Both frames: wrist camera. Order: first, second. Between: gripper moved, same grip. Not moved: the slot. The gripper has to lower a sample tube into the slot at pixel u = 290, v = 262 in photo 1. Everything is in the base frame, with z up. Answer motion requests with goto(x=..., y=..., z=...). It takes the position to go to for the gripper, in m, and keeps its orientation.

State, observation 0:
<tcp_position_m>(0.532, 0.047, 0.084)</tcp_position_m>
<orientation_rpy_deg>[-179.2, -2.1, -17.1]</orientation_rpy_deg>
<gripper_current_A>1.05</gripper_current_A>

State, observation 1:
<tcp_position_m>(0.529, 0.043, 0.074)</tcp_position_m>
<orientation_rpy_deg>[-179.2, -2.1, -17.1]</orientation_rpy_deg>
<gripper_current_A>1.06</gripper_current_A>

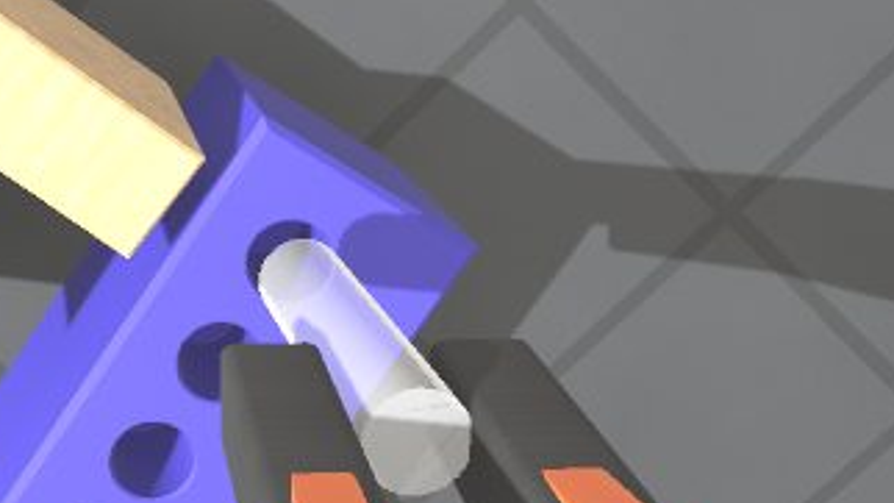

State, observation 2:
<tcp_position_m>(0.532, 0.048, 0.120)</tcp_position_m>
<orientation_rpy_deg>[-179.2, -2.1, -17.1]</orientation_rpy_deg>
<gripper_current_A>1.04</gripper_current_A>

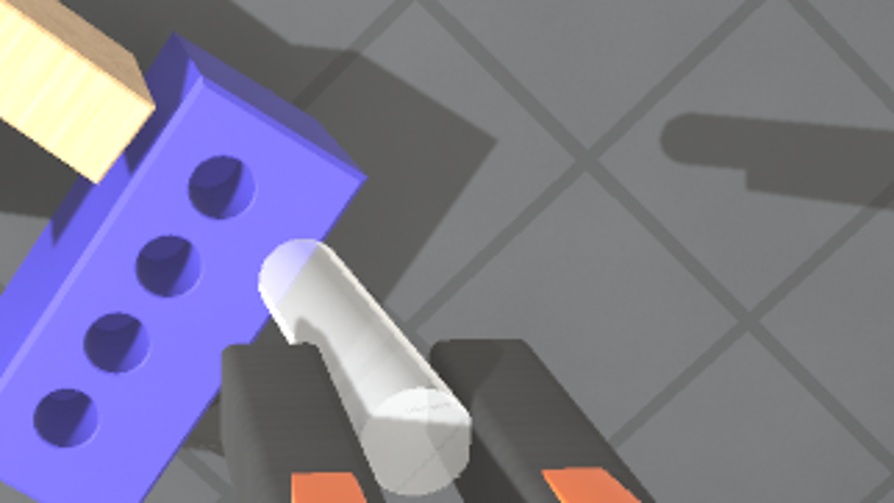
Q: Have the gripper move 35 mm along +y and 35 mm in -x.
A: goto(x=0.497, y=0.083, z=0.120)
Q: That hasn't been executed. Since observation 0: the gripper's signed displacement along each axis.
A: (0.000, 0.001, 0.036)
